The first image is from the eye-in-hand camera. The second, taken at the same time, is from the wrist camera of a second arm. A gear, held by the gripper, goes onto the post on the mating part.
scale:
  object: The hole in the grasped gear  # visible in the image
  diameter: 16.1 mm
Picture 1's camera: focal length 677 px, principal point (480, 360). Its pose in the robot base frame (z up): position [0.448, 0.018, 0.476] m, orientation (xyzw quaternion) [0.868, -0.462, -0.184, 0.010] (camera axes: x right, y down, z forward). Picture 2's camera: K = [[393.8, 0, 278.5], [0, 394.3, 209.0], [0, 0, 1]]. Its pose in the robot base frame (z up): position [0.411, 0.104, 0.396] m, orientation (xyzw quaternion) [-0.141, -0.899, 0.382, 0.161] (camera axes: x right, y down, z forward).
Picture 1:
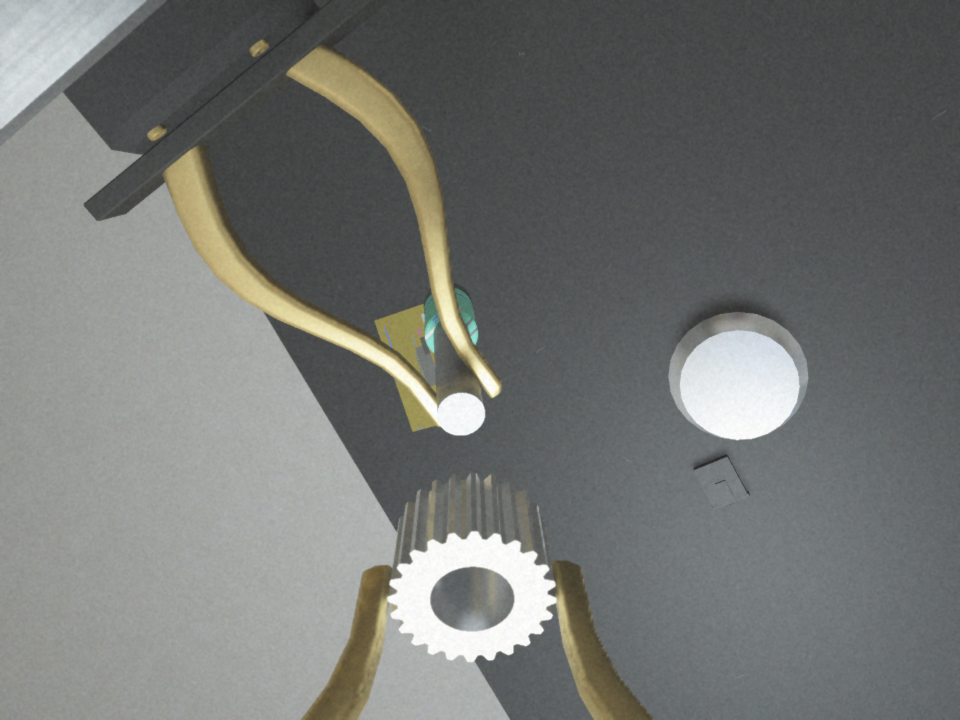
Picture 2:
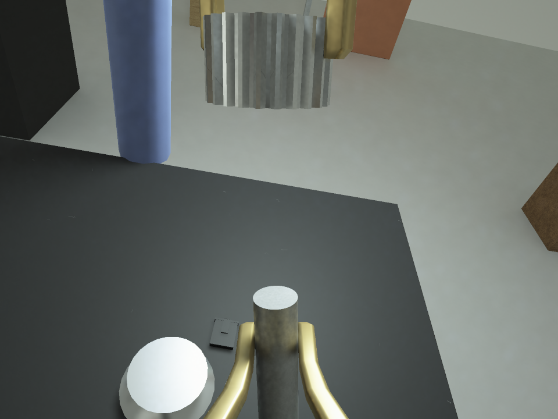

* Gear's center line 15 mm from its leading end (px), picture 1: (472, 584)
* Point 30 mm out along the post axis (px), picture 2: (273, 204)

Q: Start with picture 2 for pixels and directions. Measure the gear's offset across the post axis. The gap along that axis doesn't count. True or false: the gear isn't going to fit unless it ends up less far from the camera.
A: False
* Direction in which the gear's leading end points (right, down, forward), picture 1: [-0.02, -0.41, 0.91]
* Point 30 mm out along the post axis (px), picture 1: (467, 470)

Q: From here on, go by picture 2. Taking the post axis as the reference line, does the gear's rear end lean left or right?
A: Right
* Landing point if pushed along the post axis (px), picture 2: (273, 301)
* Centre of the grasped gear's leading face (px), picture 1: (471, 534)
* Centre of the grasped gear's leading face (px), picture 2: (268, 102)

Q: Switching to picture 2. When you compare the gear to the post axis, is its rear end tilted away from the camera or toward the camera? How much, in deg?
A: Toward, 2.0 degrees

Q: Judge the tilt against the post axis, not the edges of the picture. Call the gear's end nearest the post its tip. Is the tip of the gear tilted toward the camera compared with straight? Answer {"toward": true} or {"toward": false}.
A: {"toward": false}
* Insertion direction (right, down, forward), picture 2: [0.02, 0.95, 0.32]
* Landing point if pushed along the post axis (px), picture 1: (457, 406)
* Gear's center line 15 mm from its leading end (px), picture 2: (269, 38)
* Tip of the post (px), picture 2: (275, 297)

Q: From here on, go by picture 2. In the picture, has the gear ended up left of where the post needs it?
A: Yes
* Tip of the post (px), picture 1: (461, 414)
